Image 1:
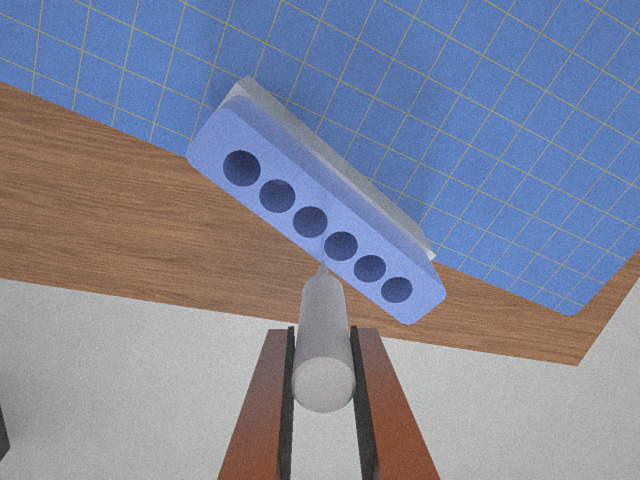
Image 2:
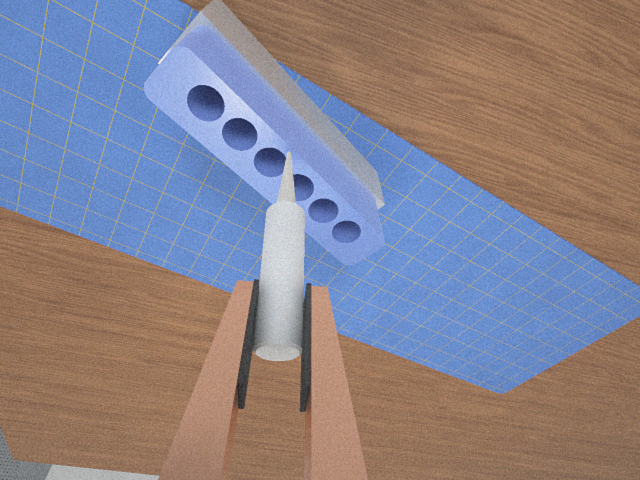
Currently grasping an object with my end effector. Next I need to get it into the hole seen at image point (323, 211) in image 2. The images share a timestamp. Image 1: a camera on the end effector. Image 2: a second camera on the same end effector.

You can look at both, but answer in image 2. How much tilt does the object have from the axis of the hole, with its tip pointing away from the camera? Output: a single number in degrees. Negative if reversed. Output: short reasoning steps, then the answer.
Tip at (289, 153)
50 mm back along its center line: (284, 229)
If it were straight, that would be at (283, 210)
The difference has a component of 21.1 px away from the camera
At about 1.9 px/mm, that's 21.1 / 1.9 = 11.1 mm
Its back end leans asin(11.1 / 50) = 13° that way, so its tip points towards the camera
Answer: -13
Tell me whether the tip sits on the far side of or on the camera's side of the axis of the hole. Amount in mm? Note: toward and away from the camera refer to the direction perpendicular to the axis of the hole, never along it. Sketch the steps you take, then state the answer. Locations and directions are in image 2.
Image 2: tip at (289, 153), hole at (323, 211)
Image 1: tip at (322, 262), hole at (277, 196)
Let g be the gap along the axis, d the offset away from image 2's camera, and s the offset to the right in image 2
s ≈ -19.2 mm
In image 2 it looks -29.9 mm out along the axis: 0.58 g + 0.81 d + 0.06 s = -29.9
In image 1 it looks 27.9 mm out along the axis: 0.37 g - 0.88 d + 0.29 s = 27.9
Solving: g = 2.2 mm, d = -37.1 mm
Answer: 37.1 mm to the camera's side
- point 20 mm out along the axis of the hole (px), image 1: (273, 213)
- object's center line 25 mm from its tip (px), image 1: (323, 279)
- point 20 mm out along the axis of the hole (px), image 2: (324, 232)
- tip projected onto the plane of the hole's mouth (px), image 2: (289, 150)
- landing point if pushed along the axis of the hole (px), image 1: (322, 259)
